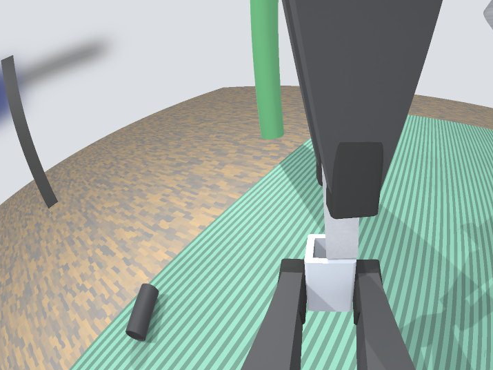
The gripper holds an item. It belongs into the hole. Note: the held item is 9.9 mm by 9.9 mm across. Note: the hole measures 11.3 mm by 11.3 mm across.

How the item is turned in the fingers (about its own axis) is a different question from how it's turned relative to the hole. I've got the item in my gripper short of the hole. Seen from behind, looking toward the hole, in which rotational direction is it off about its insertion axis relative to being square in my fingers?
Clockwise

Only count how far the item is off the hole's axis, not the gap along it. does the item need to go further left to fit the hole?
yes

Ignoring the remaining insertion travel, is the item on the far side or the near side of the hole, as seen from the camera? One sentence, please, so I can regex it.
It is on the near side.
